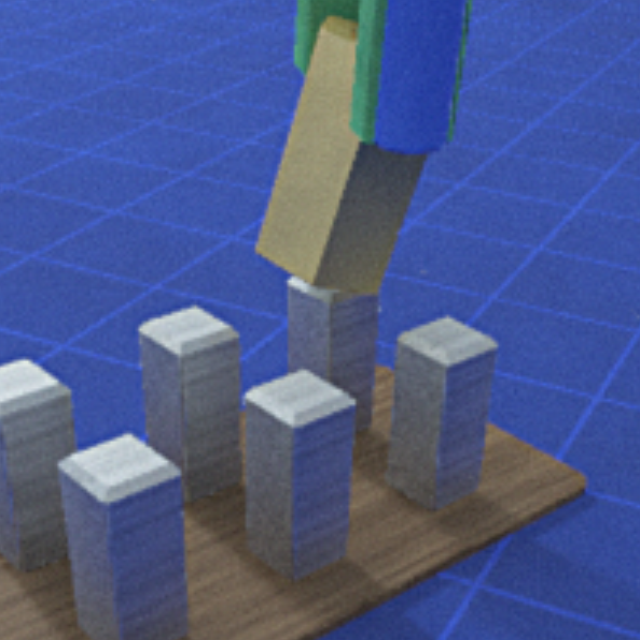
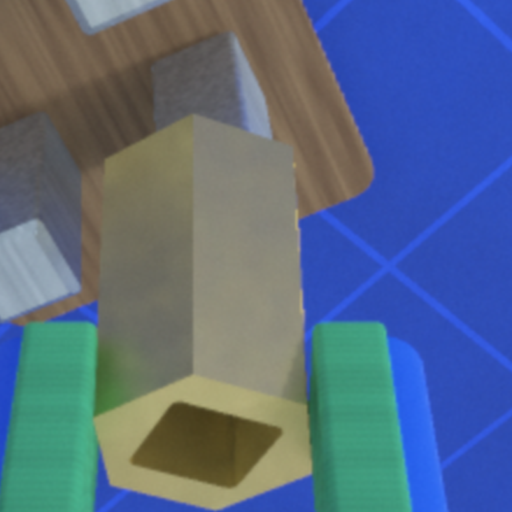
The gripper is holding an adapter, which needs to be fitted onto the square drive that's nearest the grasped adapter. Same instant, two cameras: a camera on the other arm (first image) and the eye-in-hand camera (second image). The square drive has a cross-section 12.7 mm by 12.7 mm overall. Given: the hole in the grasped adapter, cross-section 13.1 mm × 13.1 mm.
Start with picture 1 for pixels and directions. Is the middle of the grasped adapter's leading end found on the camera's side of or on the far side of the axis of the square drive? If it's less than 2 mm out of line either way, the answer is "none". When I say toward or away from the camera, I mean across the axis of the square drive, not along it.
Camera's side
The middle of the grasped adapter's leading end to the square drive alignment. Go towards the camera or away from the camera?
Away
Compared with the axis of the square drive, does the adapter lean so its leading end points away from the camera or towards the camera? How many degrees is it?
Towards, 2°
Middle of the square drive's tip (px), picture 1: (334, 278)
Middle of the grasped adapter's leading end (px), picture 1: (320, 262)
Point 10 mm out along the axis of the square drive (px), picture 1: (336, 225)
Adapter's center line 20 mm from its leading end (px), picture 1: (355, 154)
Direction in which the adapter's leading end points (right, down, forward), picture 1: [-0.32, 0.78, 0.54]
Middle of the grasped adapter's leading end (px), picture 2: (203, 188)
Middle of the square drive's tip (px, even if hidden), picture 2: (223, 194)
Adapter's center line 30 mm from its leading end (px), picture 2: (204, 385)
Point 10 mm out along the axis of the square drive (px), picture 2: (228, 237)
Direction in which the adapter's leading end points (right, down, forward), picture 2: [-0.01, -0.78, 0.62]
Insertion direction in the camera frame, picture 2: [-0.06, -0.58, 0.81]
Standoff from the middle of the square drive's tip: 4.5 mm
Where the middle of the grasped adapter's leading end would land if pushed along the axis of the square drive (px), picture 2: (201, 170)
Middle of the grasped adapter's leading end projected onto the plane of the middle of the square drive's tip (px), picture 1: (319, 285)
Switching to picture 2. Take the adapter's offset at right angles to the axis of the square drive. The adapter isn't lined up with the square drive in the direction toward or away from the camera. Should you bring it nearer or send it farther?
Farther
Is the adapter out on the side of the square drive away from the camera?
No
